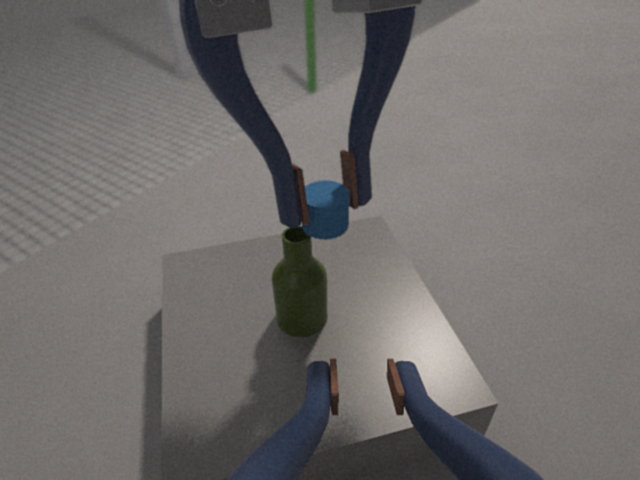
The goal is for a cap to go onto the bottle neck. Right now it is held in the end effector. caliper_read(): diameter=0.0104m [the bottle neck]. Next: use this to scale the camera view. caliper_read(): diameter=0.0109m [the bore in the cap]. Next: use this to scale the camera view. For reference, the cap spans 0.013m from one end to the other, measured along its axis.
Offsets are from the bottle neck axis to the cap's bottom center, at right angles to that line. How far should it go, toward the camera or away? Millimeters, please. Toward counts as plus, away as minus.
+4 mm
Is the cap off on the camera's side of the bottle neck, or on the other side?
the other side
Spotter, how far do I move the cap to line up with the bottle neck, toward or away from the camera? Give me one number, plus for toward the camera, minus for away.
+4 mm
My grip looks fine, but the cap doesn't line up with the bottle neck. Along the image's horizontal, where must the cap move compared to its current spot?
To the left of it.
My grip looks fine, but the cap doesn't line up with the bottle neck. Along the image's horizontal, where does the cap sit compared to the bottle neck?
To the right of it.
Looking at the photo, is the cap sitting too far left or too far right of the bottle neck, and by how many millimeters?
Too far right, 10 mm
